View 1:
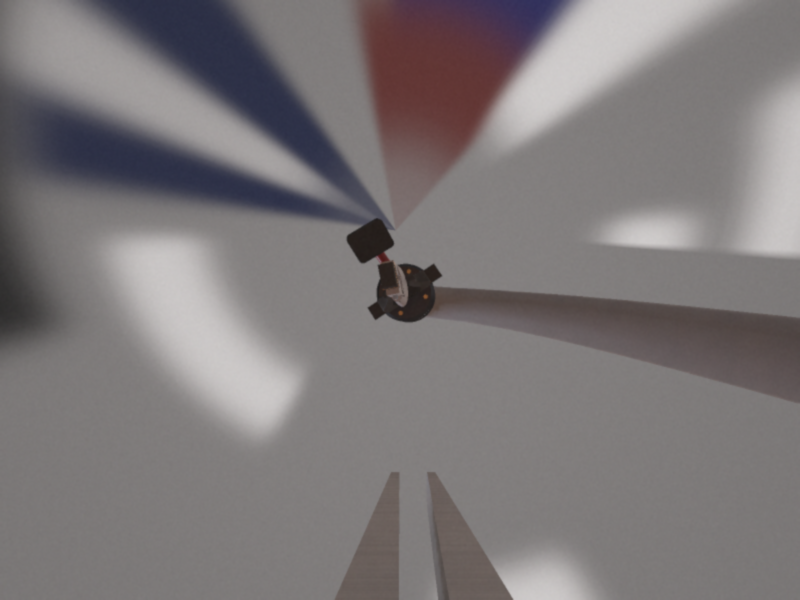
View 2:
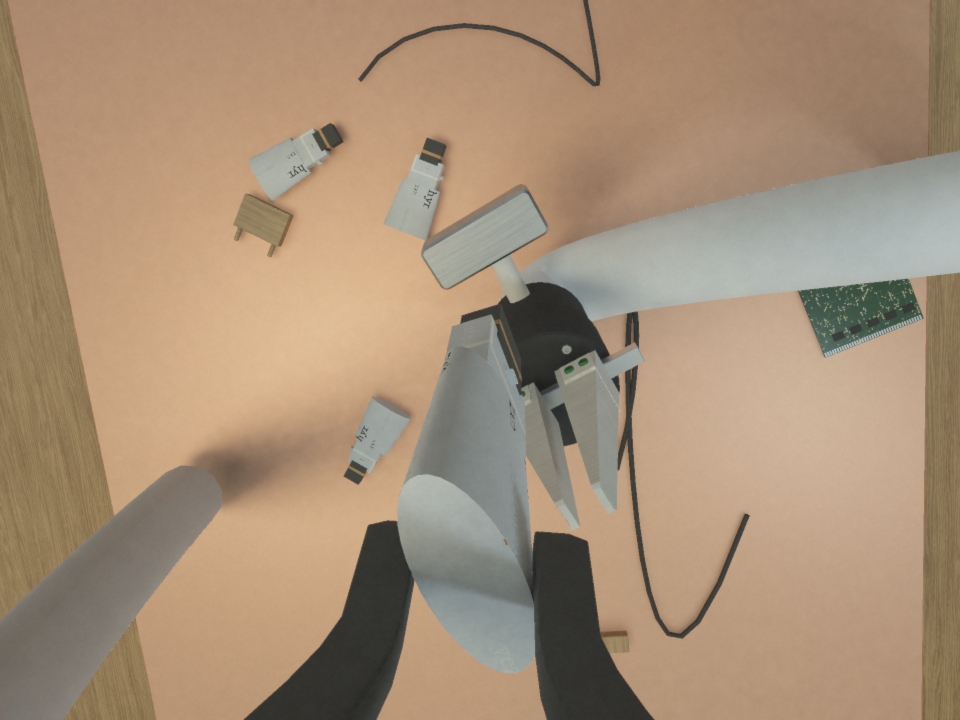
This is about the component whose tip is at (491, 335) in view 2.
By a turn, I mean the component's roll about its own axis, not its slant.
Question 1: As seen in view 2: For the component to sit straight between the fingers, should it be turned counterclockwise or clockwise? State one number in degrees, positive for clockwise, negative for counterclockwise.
22

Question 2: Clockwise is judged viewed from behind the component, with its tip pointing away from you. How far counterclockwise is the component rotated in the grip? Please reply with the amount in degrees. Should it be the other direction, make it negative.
22
